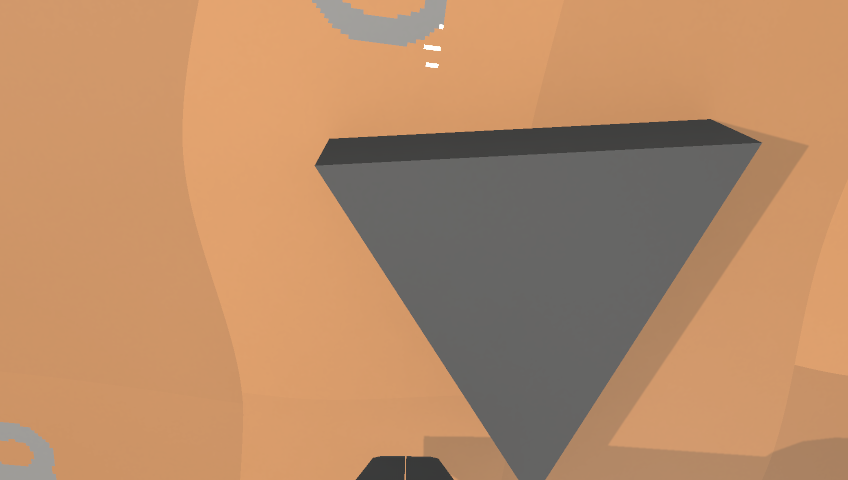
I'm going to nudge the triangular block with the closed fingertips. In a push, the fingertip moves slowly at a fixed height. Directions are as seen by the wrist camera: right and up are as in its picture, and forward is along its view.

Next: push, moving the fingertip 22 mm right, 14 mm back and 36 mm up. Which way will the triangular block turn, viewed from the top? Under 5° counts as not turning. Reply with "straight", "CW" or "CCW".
CCW
